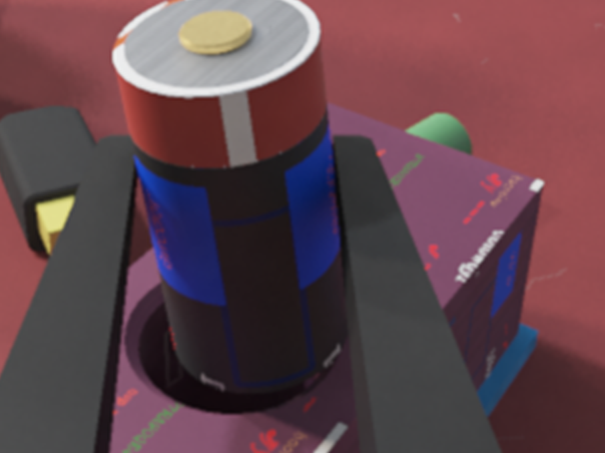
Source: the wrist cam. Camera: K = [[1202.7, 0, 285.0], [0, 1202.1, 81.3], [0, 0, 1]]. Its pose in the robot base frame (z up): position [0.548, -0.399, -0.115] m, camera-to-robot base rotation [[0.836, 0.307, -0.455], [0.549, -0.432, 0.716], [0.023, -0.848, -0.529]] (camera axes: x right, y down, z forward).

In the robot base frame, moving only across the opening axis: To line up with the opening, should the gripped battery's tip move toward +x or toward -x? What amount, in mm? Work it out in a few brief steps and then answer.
Move to the right ≈ -4.3 mm, along [0.82, 0.57, 0.00]
Move away from the viewer ≈ 0.7 mm, along [-0.57, 0.82, 0.00]
x: -4.3 × 0.82 + 0.7 × -0.57 = -3.9 mm
So: -x, 3.9 mm

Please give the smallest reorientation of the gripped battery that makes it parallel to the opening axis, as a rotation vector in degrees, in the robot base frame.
[-4, 6, 0]

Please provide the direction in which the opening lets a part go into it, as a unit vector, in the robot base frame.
[0.00, 0.00, -1.00]

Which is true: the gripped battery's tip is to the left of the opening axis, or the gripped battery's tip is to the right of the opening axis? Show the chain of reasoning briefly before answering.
Lower end at (261, 328), opening at (232, 333)
Gap along the axis ≈ 1.6 mm
Pushed straight in, it lands at (261, 336)
Its miss has a component of 28.7 px to the right
Scale that way ≈ 6.76 px/mm
Offset = 28.7 / 6.76 = 4.2 mm
So: Right

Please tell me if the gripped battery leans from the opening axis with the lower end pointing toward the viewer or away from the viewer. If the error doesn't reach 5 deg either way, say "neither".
neither
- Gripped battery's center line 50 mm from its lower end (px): (216, 36)
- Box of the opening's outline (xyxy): [137, 270, 327, 404]
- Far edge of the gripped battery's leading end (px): (261, 270)
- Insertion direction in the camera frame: [-0.02, 0.85, 0.53]
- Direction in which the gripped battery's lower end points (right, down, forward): [0.10, 0.84, 0.53]
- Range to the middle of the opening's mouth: 18.2 cm
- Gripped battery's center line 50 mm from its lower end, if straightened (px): (266, 33)
